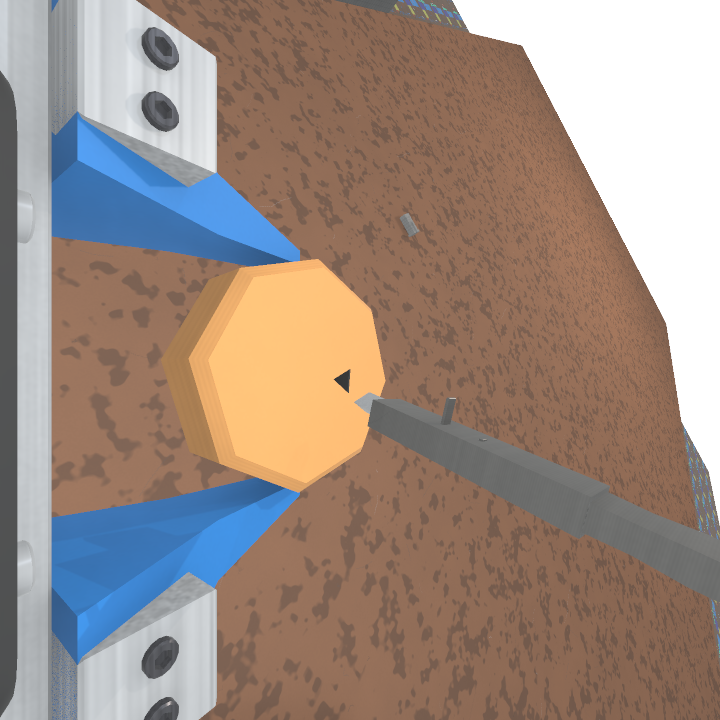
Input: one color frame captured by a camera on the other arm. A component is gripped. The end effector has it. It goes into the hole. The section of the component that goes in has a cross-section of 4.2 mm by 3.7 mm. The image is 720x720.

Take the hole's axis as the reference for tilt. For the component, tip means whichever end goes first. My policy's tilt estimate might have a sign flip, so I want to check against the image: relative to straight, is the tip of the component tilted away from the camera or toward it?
The tip is tilted away from the camera.
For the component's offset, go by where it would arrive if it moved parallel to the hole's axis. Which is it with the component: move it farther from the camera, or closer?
Move it farther from the camera, 4.7 mm.
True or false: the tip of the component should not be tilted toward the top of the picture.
True
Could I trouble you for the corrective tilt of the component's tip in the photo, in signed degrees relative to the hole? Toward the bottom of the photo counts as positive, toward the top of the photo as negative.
+14°
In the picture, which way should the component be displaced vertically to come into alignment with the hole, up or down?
Up
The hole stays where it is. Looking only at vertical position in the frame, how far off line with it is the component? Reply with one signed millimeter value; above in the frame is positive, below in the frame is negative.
-4.4 mm
